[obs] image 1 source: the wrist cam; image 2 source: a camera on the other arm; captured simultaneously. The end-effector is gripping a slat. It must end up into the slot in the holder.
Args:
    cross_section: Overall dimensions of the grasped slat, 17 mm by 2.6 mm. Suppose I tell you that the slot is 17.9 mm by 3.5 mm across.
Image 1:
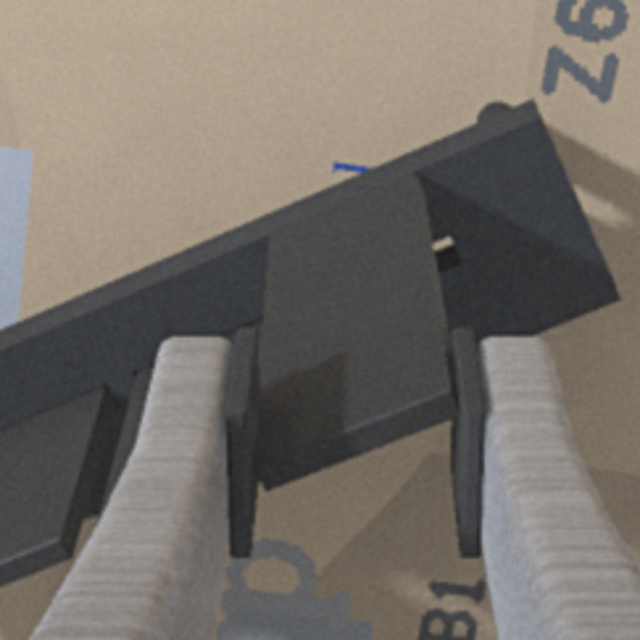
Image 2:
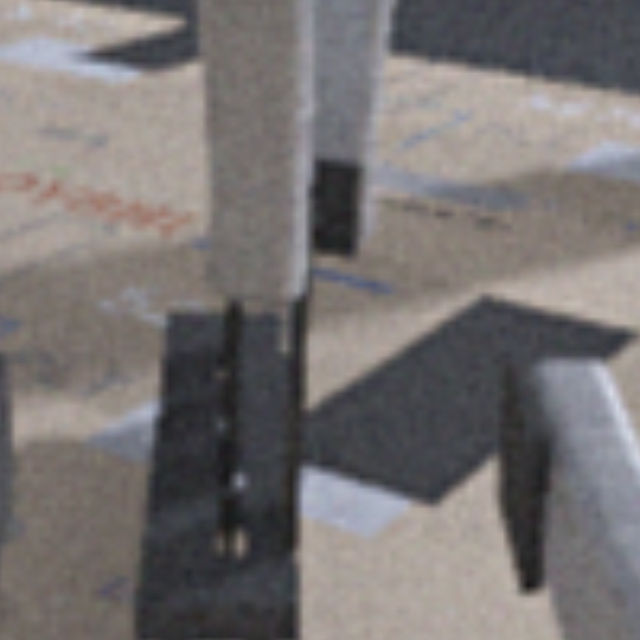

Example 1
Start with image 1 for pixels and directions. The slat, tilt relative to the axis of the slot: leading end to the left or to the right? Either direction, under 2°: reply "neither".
neither
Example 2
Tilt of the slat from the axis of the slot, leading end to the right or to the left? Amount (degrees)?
left, 1°
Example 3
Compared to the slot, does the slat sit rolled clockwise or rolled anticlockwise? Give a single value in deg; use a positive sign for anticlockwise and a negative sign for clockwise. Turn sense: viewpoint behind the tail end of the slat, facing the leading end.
-1
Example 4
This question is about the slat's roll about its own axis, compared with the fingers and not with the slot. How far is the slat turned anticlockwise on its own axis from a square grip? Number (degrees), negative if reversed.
+23
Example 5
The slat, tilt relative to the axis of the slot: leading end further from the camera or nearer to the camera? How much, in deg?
further, 1°
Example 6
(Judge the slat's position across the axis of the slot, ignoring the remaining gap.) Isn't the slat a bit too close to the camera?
Yes
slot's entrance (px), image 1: [381, 282]
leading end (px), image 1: [346, 211]
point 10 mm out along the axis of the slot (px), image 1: [383, 321]
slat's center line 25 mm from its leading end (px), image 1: [351, 306]
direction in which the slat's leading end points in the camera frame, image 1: [-0.02, -0.33, 0.94]
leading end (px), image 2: [290, 523]
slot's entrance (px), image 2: [229, 524]
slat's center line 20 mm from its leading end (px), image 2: [295, 404]
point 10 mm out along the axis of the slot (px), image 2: [230, 464]
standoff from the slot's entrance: 0 mm
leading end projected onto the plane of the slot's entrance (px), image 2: [290, 525]
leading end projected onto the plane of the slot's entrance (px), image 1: [346, 210]
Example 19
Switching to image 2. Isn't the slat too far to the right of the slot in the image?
Yes
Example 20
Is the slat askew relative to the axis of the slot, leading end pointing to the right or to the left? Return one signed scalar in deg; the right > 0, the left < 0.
0
